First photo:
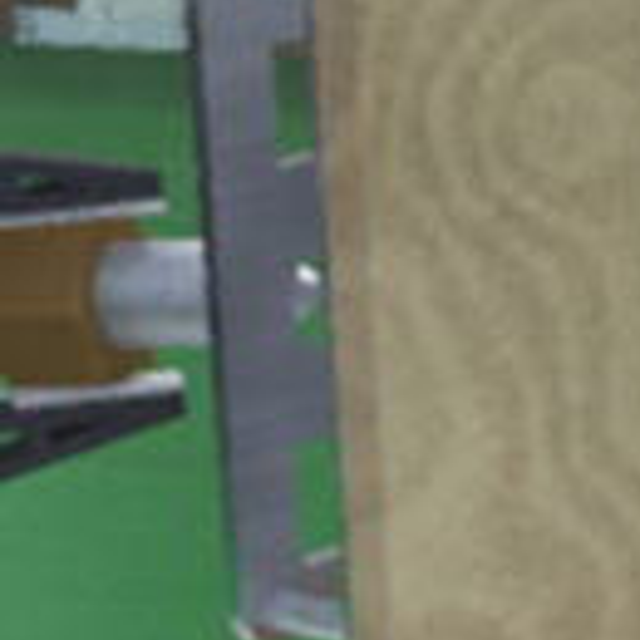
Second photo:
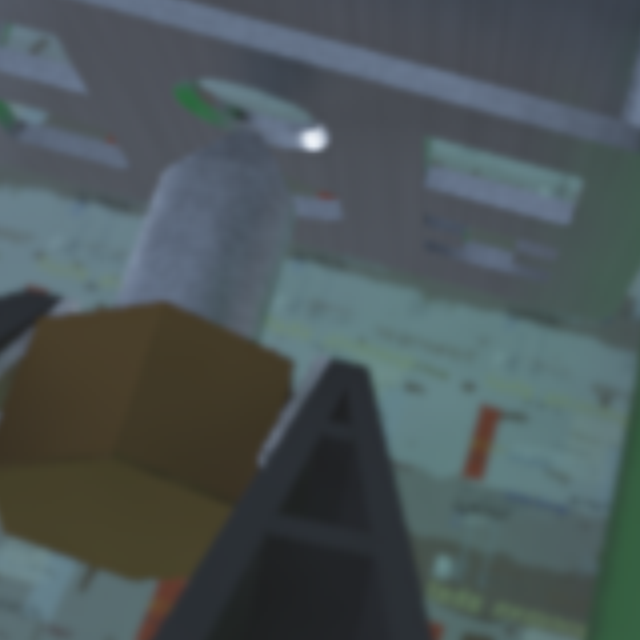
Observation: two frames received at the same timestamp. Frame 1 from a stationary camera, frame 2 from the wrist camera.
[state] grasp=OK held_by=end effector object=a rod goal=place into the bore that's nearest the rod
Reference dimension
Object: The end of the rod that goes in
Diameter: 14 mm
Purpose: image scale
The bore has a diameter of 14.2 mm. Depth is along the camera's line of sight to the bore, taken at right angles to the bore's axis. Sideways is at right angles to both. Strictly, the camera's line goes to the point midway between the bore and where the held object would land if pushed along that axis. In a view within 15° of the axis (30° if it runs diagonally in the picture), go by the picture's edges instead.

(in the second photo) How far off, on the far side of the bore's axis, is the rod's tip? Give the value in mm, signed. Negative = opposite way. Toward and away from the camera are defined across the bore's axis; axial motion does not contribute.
2.0
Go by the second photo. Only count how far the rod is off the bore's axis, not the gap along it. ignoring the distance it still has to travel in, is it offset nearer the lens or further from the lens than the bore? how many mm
further from the lens, 2.0 mm
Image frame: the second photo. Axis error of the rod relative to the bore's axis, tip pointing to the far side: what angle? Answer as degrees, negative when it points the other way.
21
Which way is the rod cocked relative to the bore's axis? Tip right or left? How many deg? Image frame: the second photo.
1° left
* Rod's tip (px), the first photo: (318, 290)
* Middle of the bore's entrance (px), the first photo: (317, 294)
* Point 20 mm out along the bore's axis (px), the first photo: (208, 273)
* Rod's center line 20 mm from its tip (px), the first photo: (181, 293)
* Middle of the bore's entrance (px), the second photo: (251, 115)
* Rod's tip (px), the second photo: (249, 138)
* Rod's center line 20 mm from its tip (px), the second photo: (198, 294)
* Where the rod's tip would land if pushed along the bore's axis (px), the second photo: (254, 122)
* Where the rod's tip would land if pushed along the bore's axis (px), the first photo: (328, 292)
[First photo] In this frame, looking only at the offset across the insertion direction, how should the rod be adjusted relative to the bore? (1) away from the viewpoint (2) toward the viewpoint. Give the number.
2
